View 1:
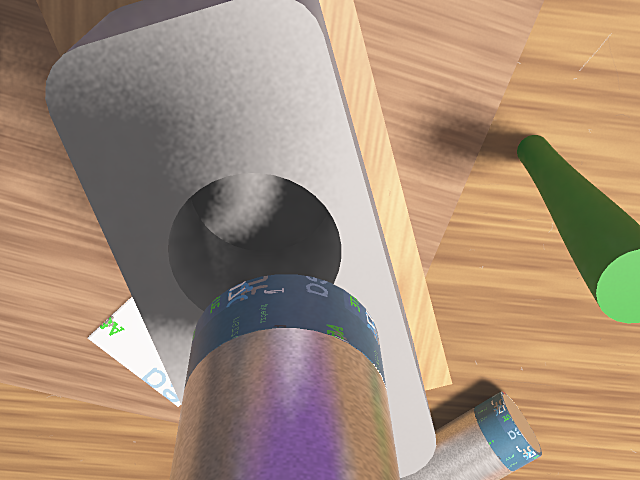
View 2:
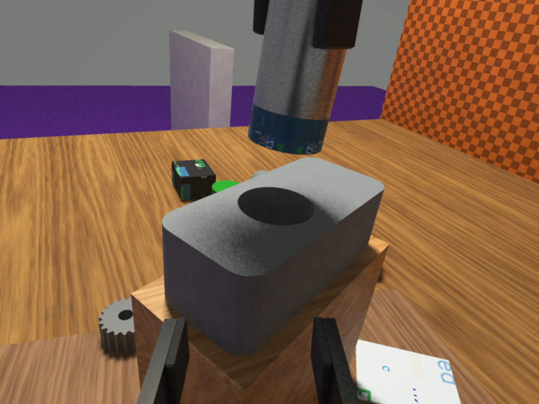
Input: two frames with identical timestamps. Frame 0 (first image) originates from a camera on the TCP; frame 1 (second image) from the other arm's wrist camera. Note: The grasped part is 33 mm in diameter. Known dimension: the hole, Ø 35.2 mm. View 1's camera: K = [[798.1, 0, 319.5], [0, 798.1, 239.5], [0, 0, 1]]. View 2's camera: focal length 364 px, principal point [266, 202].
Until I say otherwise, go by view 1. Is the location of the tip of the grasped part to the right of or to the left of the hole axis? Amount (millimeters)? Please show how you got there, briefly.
Tip at [286, 350], hole at [255, 253]
Gap along the axis ≈ 26.9 mm
Pushed straight in, it lands at [287, 276]
Its miss has a component of 33.6 px right
Scale that way ≈ 4.89 px/mm
Offset = 33.6 / 4.89 = 6.9 mm
=> 6.9 mm right

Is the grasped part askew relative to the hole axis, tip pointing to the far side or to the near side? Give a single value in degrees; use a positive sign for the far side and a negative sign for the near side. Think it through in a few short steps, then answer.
Tip at [286, 350]
20 mm back along its center line: [285, 433]
If it were straight, that would be at [284, 424]
The difference has a component of 9.4 px to the far side
At about 5.13 px/mm, that's 9.4 / 5.13 = 1.8 mm
Its tail end leans asin(1.8 / 20) = 5° that way, so its tip points to the near side
=> -5

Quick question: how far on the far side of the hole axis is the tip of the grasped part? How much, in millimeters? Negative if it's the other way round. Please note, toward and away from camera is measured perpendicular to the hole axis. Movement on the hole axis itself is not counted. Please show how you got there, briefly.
View 1: tip at [286, 350], hole at [255, 253]
View 2: tip at [284, 142], hole at [276, 204]
Let g be the gap along the axis, d the offset away from view 1's camera, and s the offset to the right in view 1
s ≈ 6.9 mm
In view 1 it looks 16.4 mm out along the axis: 0.46 g + 0.89 d - 0.04 s = 16.4
In view 2 it looks 27.7 mm out along the axis: 0.88 g + 0.28 d + 0.39 s = 27.7
Solving: g = 26.9 mm, d = 4.8 mm
=> 4.8
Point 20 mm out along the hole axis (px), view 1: [250, 304]
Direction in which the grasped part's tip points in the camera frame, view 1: [-0.03, -0.52, 0.85]
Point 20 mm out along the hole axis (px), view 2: [281, 164]
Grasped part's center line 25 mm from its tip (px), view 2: [296, 84]
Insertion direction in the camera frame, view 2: [-0.10, 0.87, 0.48]
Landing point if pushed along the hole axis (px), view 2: [277, 196]

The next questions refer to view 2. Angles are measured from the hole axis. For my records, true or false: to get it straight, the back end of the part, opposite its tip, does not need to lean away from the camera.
True

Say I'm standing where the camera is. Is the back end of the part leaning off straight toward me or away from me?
Away
